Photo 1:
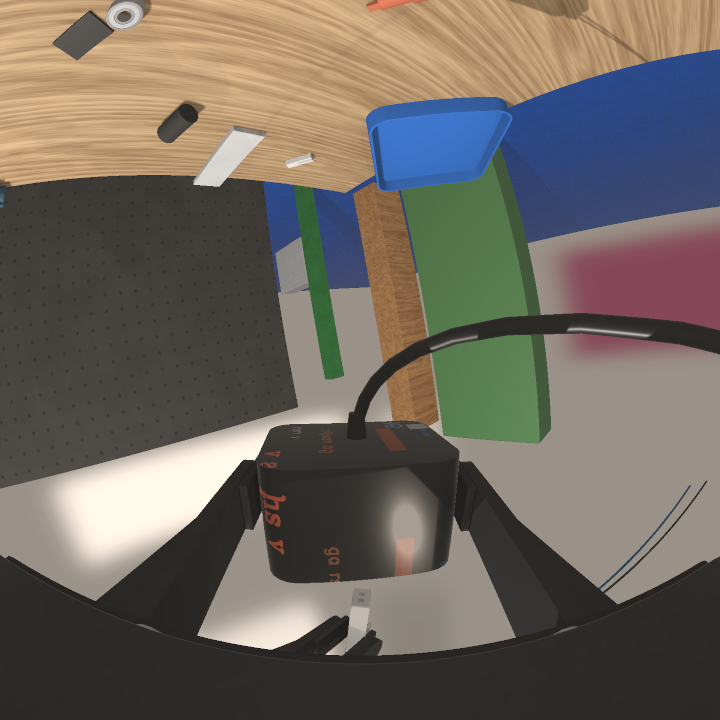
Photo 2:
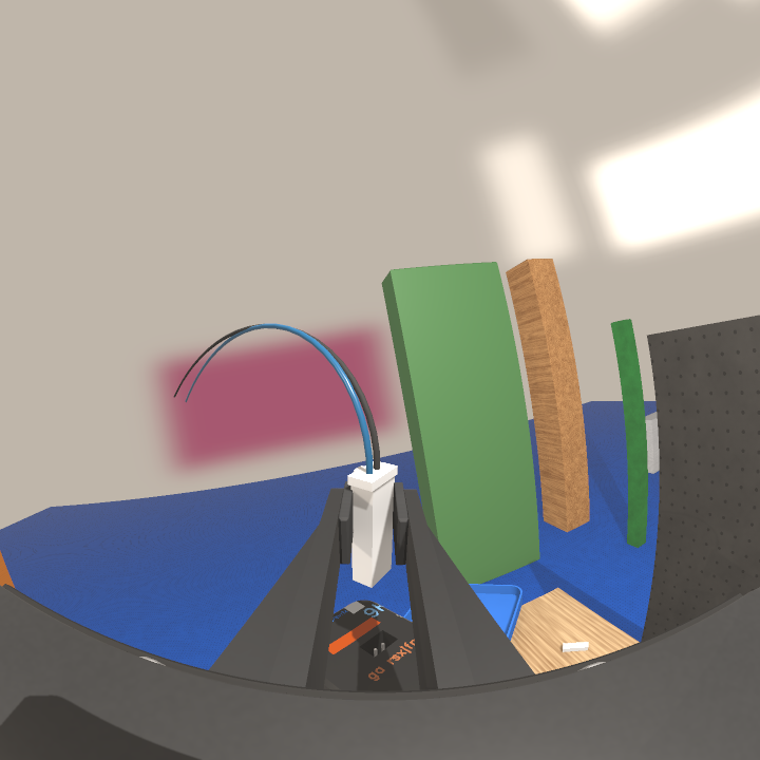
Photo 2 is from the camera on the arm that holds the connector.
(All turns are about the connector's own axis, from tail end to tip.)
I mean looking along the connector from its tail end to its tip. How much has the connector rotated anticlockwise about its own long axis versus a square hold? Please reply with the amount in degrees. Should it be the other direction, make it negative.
-32
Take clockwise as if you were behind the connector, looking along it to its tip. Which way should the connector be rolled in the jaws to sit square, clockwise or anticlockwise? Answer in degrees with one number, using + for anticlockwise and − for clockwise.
+32
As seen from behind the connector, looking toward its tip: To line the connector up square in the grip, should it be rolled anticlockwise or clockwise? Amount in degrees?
32° anticlockwise
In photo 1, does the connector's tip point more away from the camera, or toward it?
toward
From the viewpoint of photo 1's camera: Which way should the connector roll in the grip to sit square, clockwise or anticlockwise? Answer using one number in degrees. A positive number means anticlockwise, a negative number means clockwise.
-32
